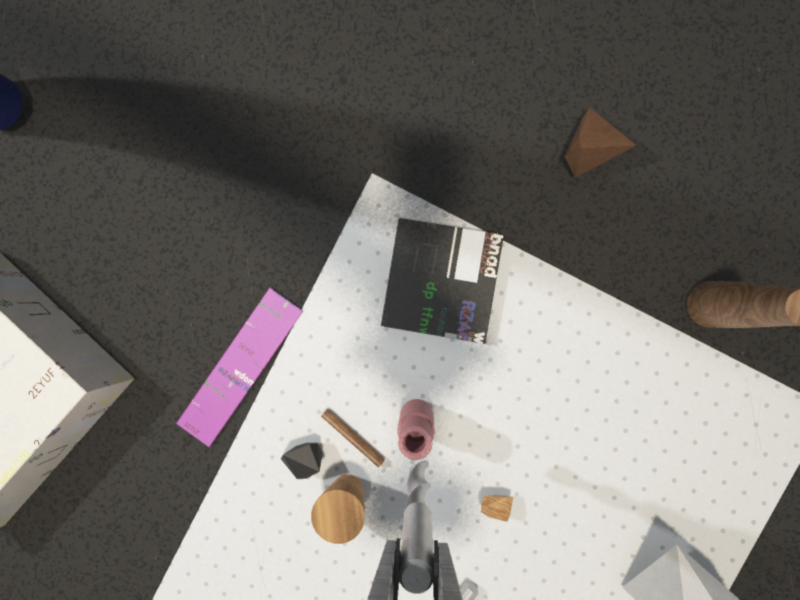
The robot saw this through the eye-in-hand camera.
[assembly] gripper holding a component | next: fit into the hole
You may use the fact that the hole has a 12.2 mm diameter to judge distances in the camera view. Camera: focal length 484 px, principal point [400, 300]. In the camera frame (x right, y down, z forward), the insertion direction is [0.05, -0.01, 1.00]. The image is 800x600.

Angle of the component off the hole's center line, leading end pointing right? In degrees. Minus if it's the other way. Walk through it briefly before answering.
Leading end at [419, 467]
50 mm back along its center line: [418, 511]
If it were straight, that would be at [418, 510]
The difference has a component of 0.2 px left
At about 2.47 px/mm, that's 0.2 / 2.47 = 0.1 mm
Its back end leans asin(0.1 / 50) = 0° that way
Final answer: 0
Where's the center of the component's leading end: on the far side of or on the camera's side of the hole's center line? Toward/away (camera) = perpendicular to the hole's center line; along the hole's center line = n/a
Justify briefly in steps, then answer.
Leading end at [419, 467], hole at [415, 443]
Gap along the axis ≈ 34.1 mm
Pushed straight in, it lands at [419, 446]
Its miss has a component of 2.6 px away from the camera
Scale that way ≈ 1.72 px/mm
Offset = 2.6 / 1.72 = 1.5 mm
Final answer: Far side
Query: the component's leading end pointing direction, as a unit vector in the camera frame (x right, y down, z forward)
[0.05, -0.02, 1.00]
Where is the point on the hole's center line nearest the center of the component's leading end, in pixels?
[414, 463]
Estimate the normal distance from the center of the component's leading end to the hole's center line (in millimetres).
3.1 mm
